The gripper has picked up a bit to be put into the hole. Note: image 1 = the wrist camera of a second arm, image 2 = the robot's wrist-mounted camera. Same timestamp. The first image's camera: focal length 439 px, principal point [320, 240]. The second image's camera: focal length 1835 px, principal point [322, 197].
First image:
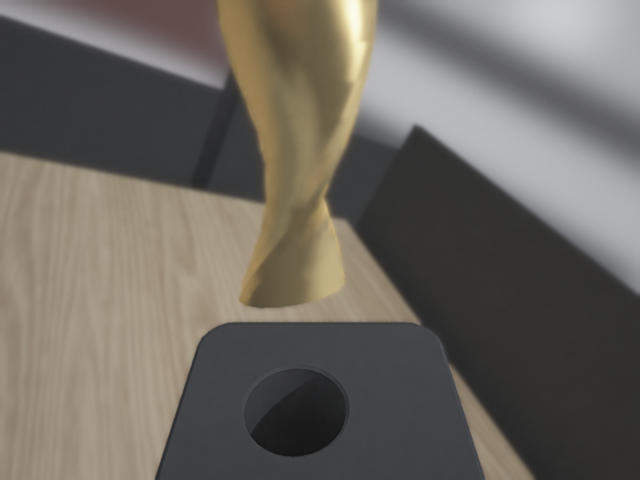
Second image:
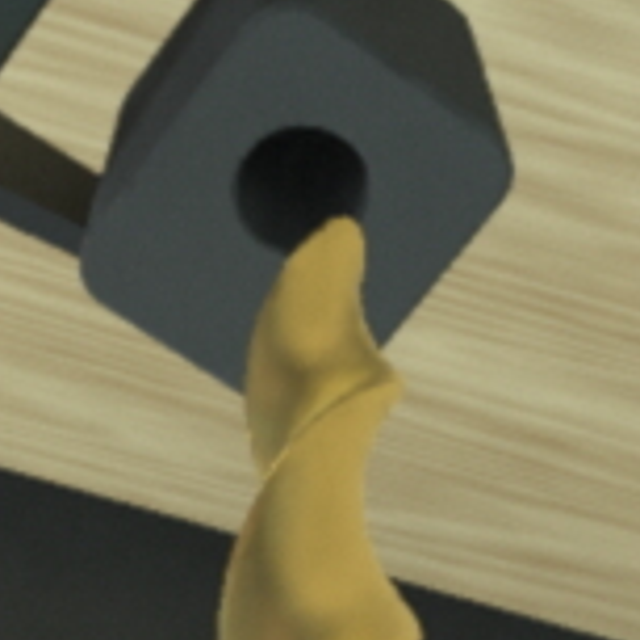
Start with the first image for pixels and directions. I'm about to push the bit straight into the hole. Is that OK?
Not yet. Swing the bit's back end 2° left, pivoting on its leading end. Move the bit 3 mm towards the camera. Then guide it straight in.
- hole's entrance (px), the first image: [295, 406]
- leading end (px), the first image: [294, 288]
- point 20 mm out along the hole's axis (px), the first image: [289, 276]
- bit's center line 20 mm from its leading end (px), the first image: [295, 101]
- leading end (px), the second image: [327, 281]
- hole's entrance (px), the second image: [303, 191]
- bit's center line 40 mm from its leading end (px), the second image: [321, 554]
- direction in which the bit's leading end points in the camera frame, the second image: [0.01, -0.39, 0.92]
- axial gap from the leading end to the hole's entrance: 16 mm
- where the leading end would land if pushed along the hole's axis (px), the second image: [324, 209]
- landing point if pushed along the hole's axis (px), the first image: [298, 388]
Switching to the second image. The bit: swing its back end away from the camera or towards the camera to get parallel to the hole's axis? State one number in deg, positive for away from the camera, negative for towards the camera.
-1
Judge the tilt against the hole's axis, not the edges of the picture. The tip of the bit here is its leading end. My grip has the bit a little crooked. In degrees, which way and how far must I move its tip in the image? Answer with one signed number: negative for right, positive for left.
2°
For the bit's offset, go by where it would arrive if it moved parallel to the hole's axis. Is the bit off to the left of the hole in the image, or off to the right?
It's off to the right.
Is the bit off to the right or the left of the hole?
It's off to the right.
